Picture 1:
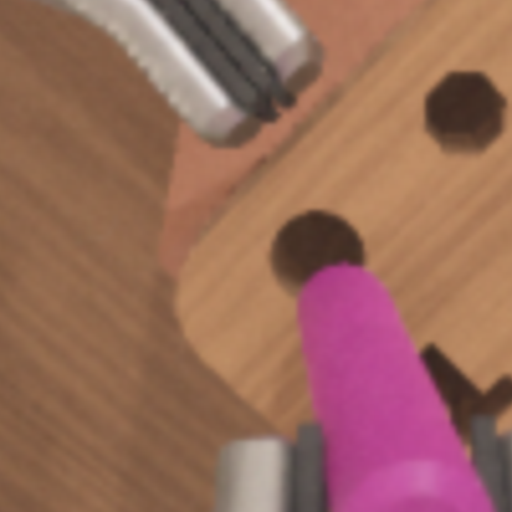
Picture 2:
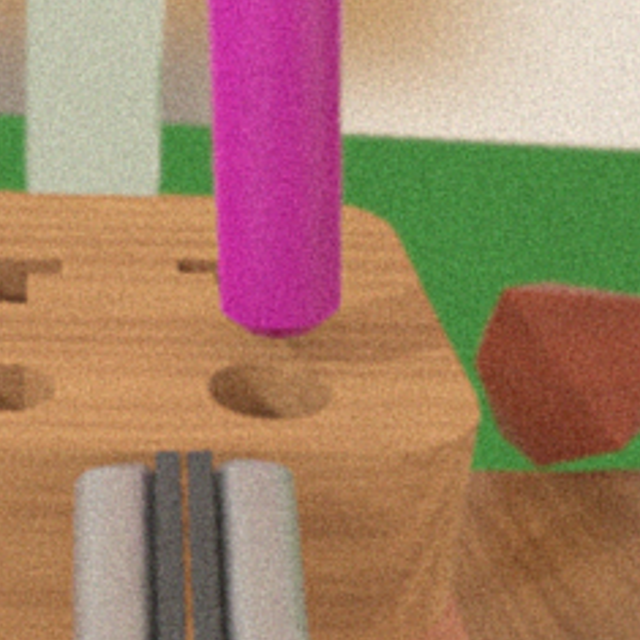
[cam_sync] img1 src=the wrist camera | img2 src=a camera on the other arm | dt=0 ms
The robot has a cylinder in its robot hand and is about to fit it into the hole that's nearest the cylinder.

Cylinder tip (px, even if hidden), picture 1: [343, 309]
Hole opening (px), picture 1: [317, 258]
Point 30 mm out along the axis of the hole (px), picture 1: [307, 319]
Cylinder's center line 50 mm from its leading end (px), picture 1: [377, 413]
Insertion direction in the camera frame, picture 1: [-0.02, -0.37, 0.93]
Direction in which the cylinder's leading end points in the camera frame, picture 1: [-0.10, -0.32, 0.94]
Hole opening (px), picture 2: [269, 390]
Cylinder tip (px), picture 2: [280, 321]
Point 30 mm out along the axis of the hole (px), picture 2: [297, 76]
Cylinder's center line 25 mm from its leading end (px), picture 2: [276, 64]
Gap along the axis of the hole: 4.3 mm
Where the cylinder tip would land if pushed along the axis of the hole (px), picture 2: [277, 361]
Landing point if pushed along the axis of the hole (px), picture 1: [344, 300]
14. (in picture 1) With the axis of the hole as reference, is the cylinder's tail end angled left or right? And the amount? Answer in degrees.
Right, 5°
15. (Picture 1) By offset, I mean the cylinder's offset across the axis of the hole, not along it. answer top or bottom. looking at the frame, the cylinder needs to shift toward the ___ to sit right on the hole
top
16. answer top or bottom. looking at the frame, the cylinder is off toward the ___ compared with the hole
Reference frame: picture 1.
bottom
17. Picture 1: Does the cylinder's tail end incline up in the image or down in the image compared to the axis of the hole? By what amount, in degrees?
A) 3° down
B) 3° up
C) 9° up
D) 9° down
B
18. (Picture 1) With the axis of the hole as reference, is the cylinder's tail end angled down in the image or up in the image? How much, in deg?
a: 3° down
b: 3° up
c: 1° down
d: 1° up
b
